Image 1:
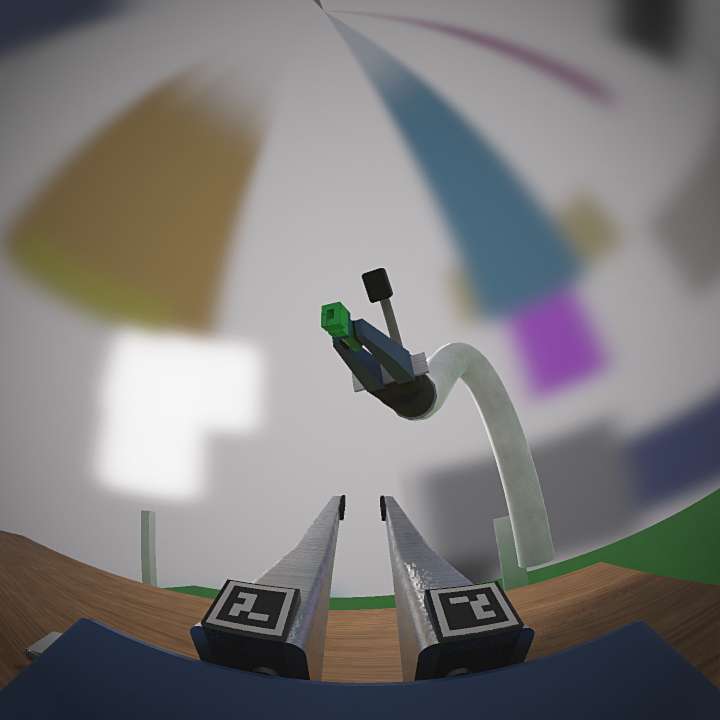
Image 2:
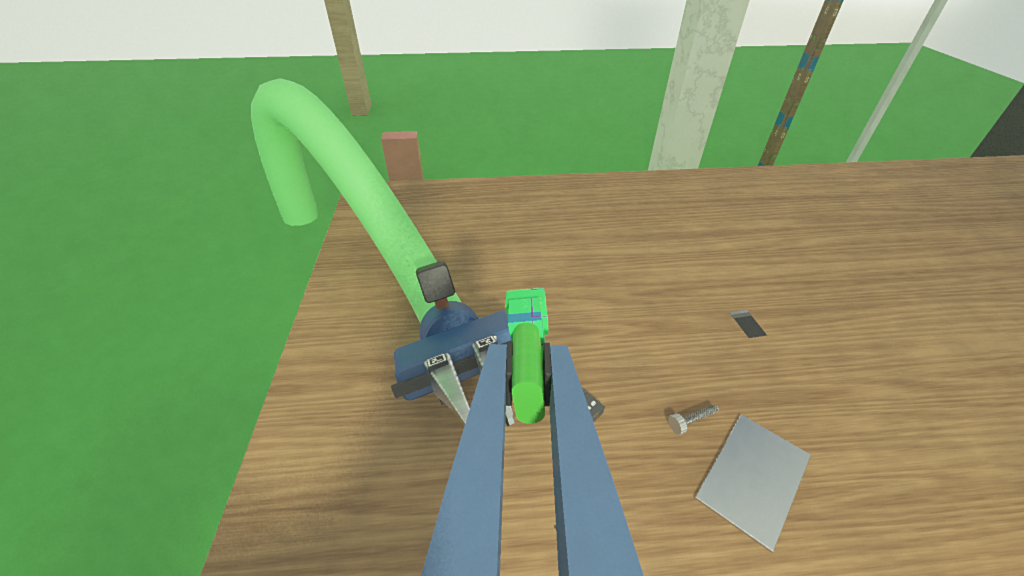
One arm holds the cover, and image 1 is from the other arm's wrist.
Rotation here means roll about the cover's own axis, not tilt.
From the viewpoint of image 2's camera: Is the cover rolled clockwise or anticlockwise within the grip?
Anticlockwise
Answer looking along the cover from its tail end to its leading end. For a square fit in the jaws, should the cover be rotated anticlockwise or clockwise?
Clockwise
